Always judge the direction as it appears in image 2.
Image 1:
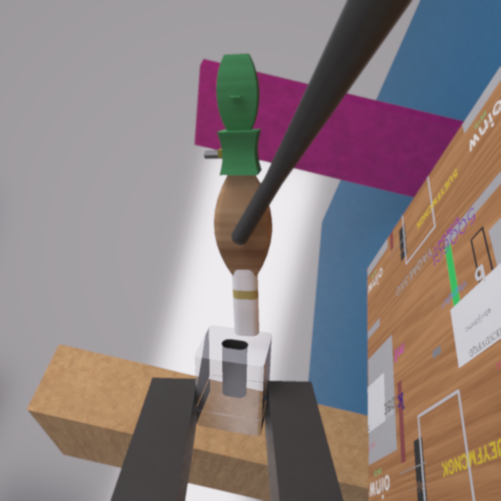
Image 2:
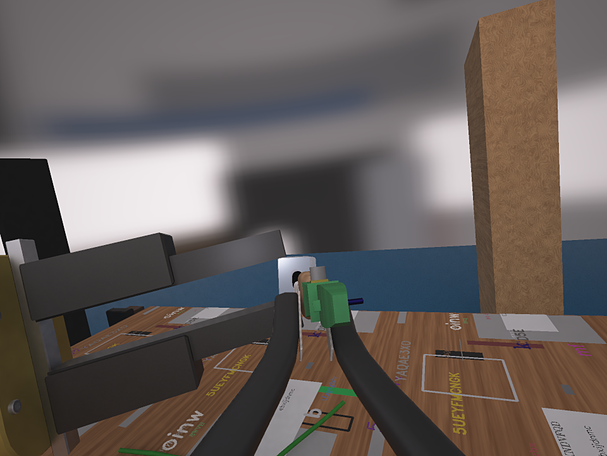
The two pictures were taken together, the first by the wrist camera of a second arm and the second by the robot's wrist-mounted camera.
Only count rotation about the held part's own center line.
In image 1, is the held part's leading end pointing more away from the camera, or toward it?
Away
